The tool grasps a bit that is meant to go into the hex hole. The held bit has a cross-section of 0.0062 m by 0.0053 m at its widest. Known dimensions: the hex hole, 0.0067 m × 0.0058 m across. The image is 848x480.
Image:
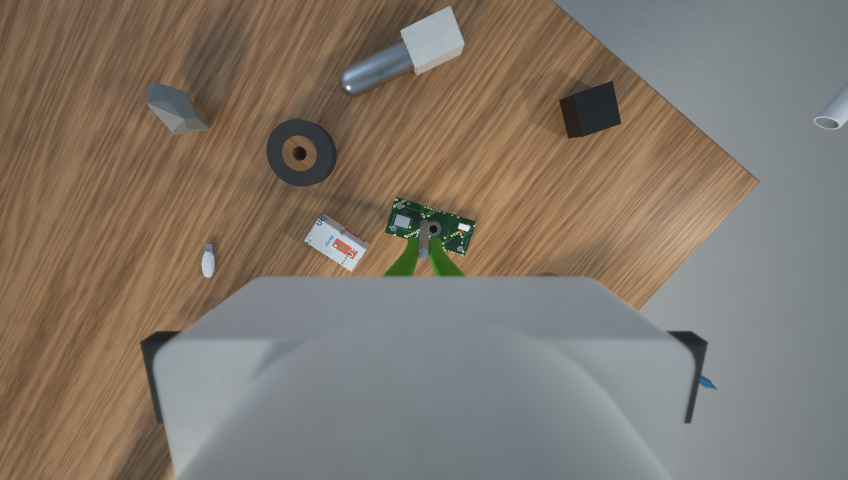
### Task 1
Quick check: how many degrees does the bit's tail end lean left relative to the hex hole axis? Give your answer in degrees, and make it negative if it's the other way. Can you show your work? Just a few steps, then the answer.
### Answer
Leading end at (424, 223)
50 mm back along its center line: (424, 239)
If it were straight, that would be at (424, 239)
The difference has a component of 0.7 px left
At about 1.74 px/mm, that's 0.7 / 1.74 = 0.4 mm
Its tail end leans asin(0.4 / 50) = 0° that way
Answer: 0
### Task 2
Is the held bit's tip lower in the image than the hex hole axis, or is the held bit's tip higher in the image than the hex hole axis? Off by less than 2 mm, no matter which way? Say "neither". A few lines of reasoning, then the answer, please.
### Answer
Leading end at (424, 223), hex hole at (433, 229)
Gap along the axis ≈ 9.0 mm
Pushed straight in, it lands at (424, 220)
Its miss has a component of 8.4 px up in the image
Scale that way ≈ 1.33 px/mm
Offset = 8.4 / 1.33 = 6.3 mm
Answer: Higher
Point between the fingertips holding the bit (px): (423, 242)
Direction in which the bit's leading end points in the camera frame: [0.01, -0.24, 0.97]
